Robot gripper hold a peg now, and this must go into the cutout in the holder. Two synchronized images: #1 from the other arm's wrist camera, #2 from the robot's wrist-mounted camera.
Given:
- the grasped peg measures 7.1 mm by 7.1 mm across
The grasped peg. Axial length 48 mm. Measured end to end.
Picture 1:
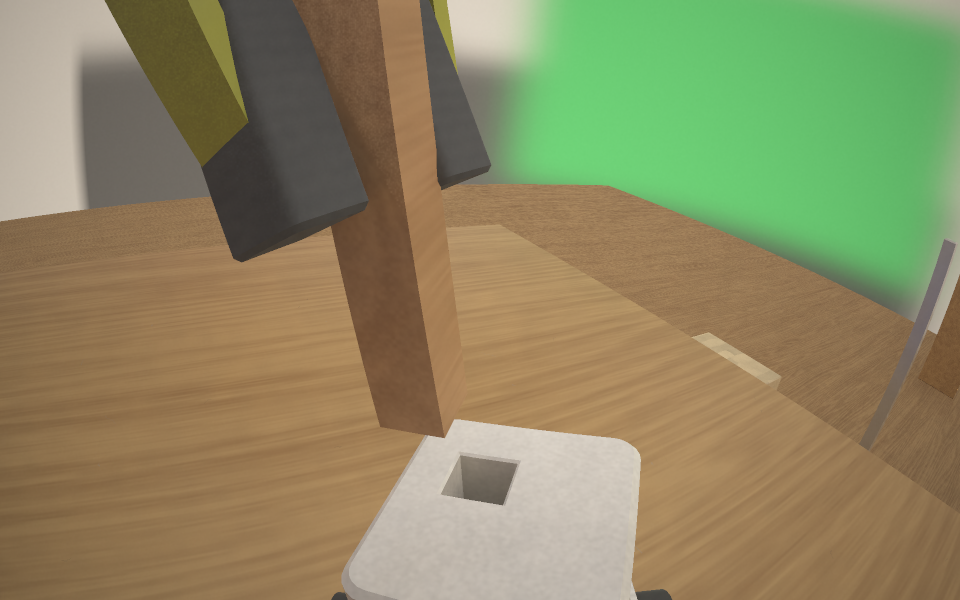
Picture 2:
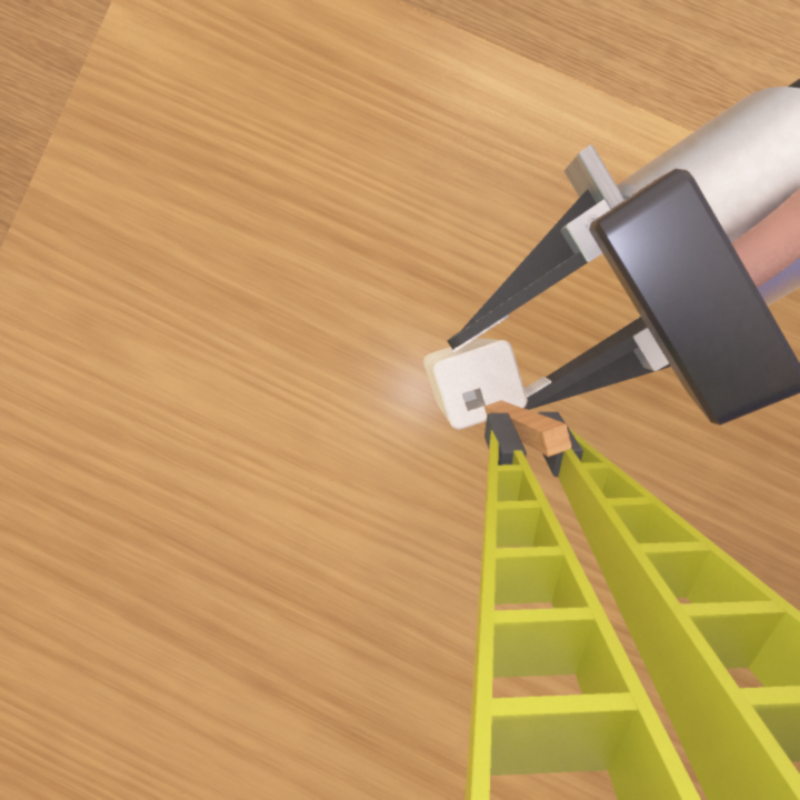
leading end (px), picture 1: (425, 411)
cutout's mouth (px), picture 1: (480, 477)
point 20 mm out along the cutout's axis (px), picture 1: (471, 330)
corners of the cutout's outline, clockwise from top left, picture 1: (459, 453), (517, 461), (502, 503), (440, 492)
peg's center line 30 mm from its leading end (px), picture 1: (373, 119)
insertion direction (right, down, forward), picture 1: [0.04, 0.92, 0.40]
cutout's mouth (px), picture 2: (474, 399)
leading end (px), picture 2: (494, 411)
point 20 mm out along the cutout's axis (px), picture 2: (485, 408)
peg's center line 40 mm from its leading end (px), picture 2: (543, 434)
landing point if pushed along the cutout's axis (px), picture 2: (487, 406)
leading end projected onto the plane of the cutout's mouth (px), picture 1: (435, 495)
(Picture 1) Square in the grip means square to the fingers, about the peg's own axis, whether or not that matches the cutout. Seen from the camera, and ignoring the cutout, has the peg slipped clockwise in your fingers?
No
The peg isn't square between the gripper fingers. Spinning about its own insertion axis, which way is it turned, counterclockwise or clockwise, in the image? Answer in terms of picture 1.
counterclockwise
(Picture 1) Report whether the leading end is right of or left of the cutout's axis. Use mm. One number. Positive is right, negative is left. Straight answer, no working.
-6
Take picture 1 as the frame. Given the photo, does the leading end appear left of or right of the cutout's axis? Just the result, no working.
left
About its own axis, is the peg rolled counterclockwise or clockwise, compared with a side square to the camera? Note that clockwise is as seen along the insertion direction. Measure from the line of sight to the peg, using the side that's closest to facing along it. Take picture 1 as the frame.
clockwise
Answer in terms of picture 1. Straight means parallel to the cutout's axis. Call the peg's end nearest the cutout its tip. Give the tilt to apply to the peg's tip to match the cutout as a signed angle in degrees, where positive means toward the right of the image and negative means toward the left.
-3°
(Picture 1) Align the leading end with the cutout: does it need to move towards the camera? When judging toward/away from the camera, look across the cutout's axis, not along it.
no
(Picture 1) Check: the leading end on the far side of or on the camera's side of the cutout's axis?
camera's side
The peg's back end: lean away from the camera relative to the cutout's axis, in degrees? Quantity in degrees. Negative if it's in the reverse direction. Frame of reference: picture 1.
-6
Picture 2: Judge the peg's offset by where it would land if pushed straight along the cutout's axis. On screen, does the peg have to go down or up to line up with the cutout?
Up
